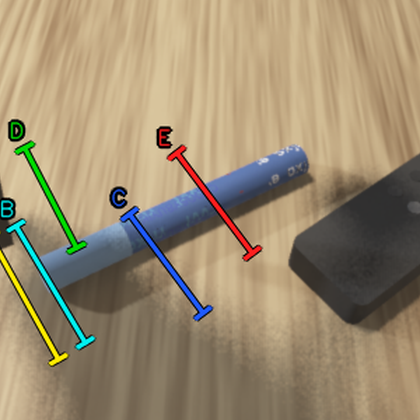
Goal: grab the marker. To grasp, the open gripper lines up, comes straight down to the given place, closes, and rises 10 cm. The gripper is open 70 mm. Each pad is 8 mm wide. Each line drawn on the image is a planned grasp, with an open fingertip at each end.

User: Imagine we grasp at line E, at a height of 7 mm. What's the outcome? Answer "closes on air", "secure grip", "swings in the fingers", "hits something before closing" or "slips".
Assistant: secure grip
